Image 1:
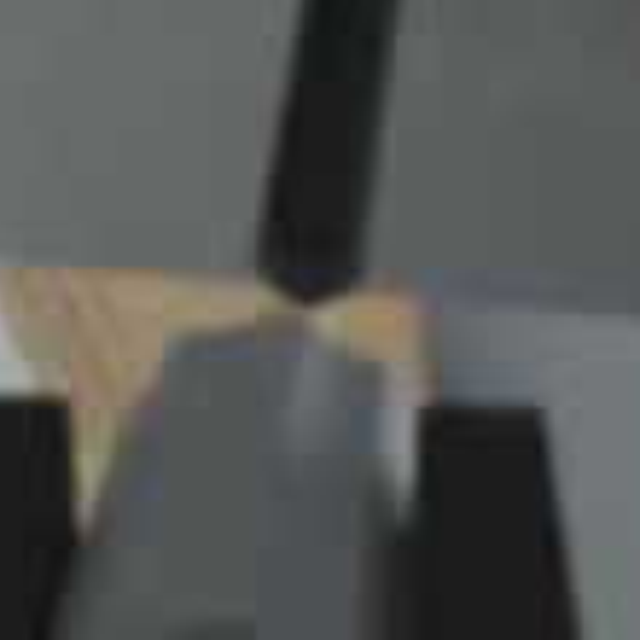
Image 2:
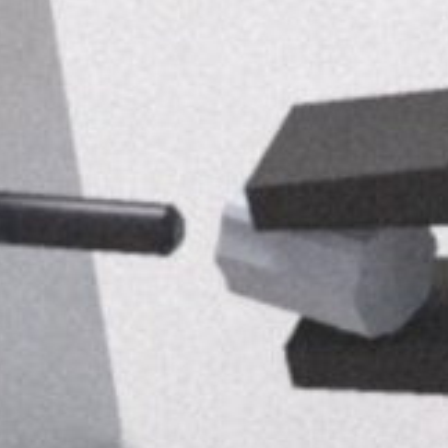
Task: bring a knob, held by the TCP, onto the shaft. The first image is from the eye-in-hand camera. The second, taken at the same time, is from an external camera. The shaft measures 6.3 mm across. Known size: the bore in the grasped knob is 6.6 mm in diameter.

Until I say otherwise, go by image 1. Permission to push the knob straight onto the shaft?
Not yet. Tilt the knob's tail end 20° away from the viewer, pivoting on its leading end. Shift the knob 2.0 mm toward the viewer. Then guide it straight on.
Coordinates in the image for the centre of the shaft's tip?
(305, 283)
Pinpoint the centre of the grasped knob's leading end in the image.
(273, 458)
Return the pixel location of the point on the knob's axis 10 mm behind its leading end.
(242, 608)
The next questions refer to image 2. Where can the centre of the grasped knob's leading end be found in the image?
(255, 229)
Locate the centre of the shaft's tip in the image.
(180, 231)
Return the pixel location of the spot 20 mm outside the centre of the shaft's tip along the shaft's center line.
(346, 243)
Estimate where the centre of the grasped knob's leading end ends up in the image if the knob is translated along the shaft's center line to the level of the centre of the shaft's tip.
(186, 224)
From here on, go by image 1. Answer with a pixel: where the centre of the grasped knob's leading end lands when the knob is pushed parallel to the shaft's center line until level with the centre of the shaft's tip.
(297, 308)
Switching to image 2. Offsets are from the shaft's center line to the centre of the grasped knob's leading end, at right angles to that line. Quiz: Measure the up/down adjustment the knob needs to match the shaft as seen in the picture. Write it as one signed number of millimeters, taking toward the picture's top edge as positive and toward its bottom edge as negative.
-0.8 mm
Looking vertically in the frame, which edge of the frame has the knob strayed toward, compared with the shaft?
The top edge
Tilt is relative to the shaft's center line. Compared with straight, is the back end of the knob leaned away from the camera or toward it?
Toward the camera
